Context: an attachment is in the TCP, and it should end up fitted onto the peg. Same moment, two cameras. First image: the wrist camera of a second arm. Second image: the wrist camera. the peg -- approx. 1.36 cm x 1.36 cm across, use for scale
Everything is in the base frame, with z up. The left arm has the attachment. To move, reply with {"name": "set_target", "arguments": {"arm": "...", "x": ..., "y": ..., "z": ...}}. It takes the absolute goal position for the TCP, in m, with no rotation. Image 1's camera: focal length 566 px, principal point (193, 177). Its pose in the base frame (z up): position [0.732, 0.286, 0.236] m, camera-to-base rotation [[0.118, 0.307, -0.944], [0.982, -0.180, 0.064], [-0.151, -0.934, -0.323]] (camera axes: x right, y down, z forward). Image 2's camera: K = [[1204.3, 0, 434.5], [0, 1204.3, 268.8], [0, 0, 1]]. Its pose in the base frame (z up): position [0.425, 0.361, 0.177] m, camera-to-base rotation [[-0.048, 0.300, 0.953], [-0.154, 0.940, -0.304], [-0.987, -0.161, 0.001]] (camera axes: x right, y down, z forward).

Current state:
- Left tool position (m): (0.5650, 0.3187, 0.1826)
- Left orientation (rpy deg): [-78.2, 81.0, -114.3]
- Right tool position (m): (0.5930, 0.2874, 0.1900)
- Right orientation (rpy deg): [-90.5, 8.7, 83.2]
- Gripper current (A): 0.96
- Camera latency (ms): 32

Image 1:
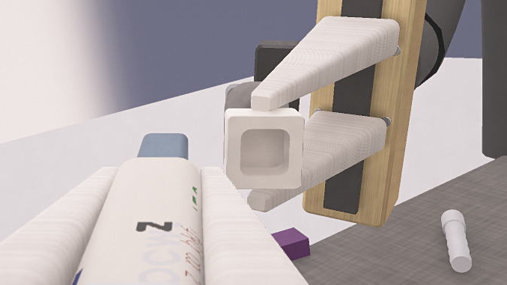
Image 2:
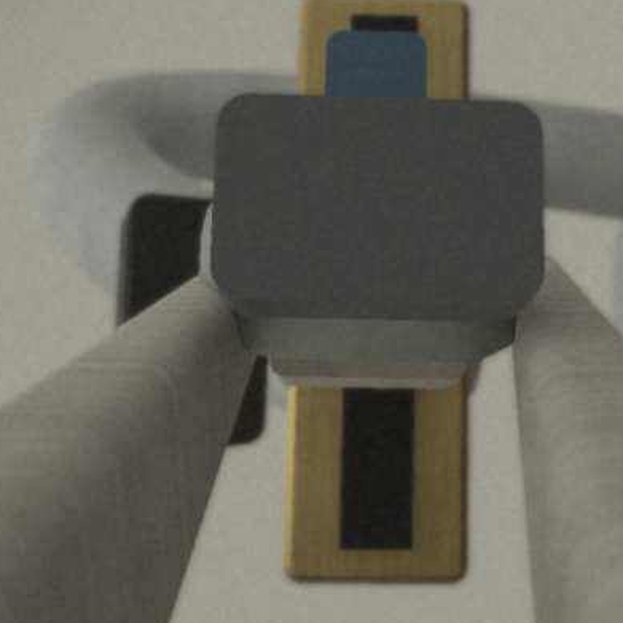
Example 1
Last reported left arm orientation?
[-78.2, 81.0, -114.3]
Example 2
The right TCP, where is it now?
(0.5930, 0.2874, 0.1900)
